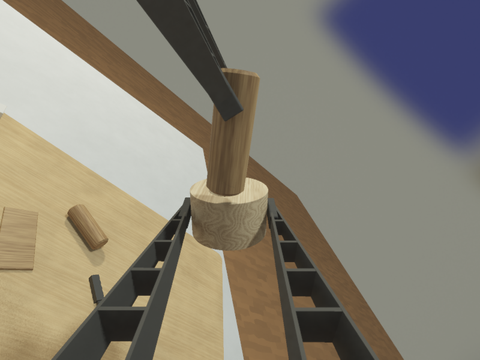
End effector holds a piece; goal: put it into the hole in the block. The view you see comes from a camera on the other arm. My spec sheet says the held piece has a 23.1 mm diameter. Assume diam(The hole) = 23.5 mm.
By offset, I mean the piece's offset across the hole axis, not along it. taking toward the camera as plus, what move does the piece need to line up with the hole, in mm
-22.6 mm
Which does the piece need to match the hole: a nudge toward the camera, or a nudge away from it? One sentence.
It needs a nudge away from the camera.
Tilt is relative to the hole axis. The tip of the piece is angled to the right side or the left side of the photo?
It is angled to the left side.
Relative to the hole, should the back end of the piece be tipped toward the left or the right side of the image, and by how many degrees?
Toward the left side, 7 degrees
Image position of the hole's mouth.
[225, 190]
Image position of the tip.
[225, 189]
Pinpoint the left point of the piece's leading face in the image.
[209, 188]
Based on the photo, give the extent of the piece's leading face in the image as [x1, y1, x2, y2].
[209, 184, 240, 196]
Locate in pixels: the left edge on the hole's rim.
[208, 190]
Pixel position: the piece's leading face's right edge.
[240, 191]
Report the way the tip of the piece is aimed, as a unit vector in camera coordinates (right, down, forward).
[-0.13, 0.94, 0.31]
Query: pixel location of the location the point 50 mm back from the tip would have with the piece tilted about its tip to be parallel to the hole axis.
[224, 103]
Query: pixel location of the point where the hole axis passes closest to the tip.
[225, 178]
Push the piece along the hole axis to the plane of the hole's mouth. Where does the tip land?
[225, 203]
